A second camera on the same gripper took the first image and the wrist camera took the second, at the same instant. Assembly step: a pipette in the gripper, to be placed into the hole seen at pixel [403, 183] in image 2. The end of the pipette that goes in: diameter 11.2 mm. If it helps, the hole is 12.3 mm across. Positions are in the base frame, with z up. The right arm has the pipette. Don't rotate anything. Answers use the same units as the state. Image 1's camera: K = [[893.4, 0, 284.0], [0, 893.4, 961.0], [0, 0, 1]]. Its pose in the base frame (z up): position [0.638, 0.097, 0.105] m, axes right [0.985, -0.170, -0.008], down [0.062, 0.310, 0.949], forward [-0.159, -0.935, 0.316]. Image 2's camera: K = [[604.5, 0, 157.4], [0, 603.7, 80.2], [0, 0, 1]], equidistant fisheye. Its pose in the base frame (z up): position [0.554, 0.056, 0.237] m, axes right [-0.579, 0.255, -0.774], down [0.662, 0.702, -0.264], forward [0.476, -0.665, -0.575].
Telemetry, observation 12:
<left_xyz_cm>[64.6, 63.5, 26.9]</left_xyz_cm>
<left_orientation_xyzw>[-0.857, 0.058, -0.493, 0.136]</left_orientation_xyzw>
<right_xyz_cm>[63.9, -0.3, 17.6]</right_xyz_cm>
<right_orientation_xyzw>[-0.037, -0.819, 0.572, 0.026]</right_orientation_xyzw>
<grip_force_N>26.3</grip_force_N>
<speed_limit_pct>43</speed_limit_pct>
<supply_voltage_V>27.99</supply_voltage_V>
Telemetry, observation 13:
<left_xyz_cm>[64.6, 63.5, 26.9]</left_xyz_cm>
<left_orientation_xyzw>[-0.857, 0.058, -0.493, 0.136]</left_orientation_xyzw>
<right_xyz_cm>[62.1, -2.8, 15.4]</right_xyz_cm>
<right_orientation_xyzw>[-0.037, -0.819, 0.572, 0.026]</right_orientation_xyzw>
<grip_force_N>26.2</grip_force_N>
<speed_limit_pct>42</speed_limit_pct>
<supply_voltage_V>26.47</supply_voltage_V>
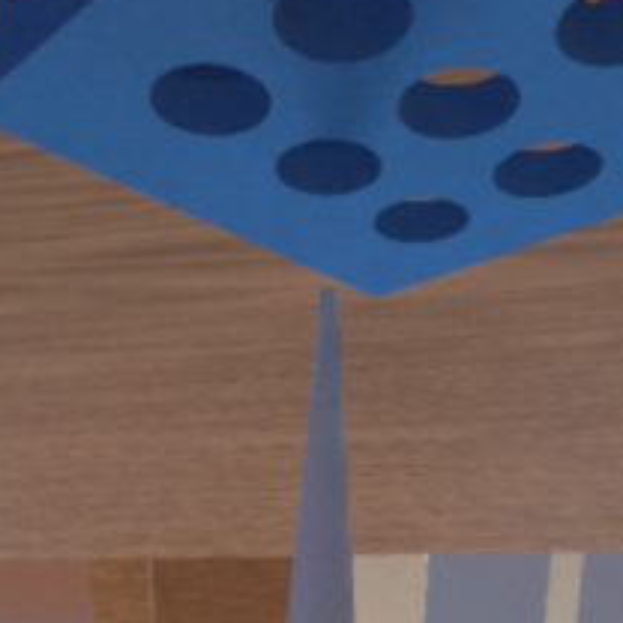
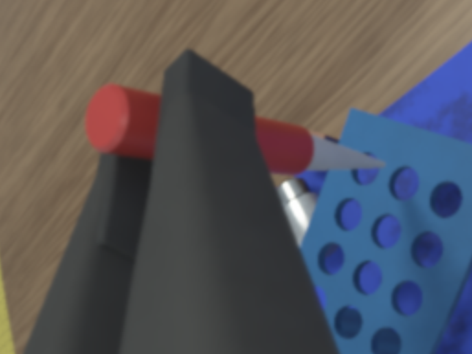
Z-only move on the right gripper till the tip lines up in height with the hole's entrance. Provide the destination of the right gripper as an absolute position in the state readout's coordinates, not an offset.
[62.1, -2.8, 14.4]
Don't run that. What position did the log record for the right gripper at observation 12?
[63.9, -0.3, 17.6]
